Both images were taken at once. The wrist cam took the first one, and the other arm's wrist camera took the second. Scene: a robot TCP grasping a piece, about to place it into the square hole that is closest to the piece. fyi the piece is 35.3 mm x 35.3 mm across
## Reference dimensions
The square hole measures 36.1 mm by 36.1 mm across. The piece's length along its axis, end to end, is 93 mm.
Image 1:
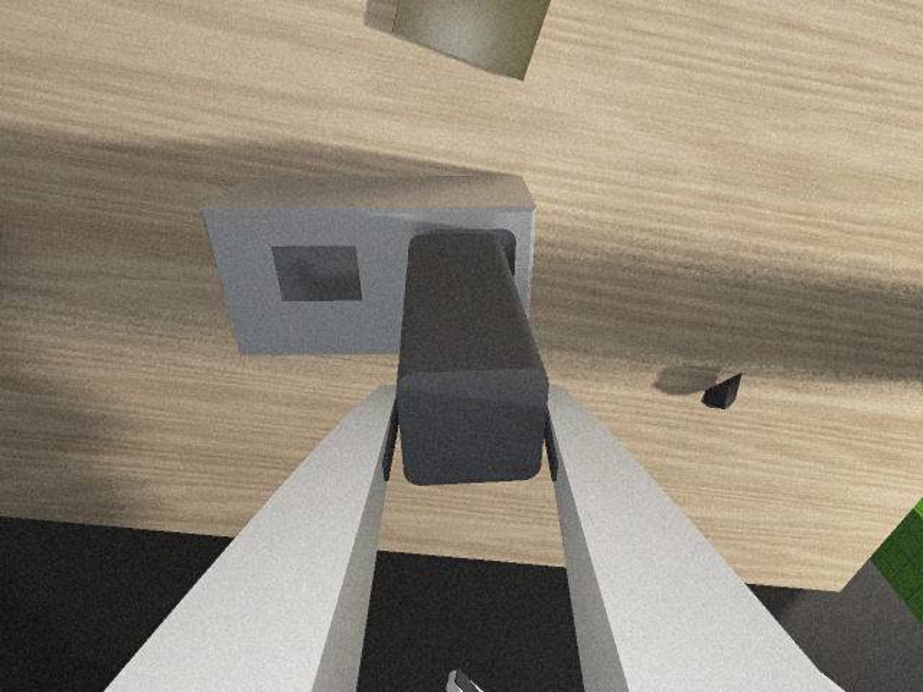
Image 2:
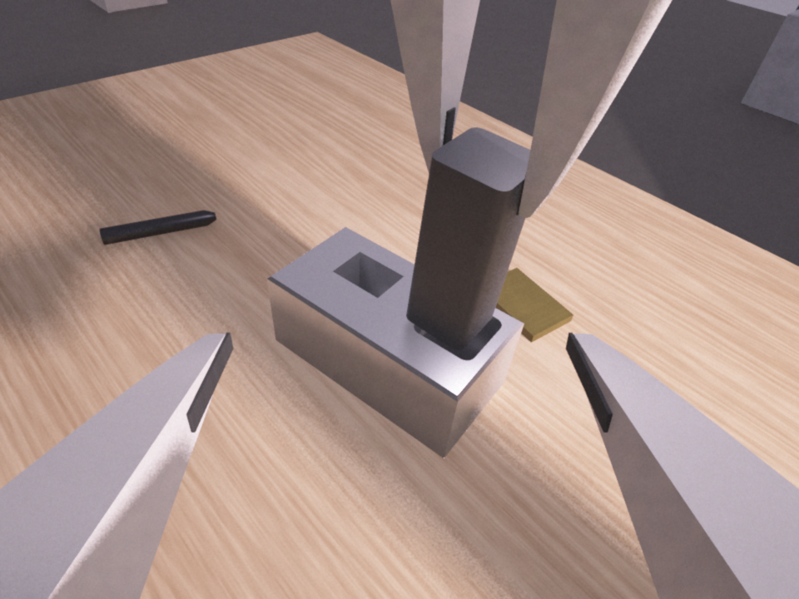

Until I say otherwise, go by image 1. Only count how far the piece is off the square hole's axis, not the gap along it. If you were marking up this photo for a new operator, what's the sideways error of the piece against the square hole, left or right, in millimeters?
Left, 5.8 mm
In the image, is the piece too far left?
Yes
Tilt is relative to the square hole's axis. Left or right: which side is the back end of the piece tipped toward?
Right
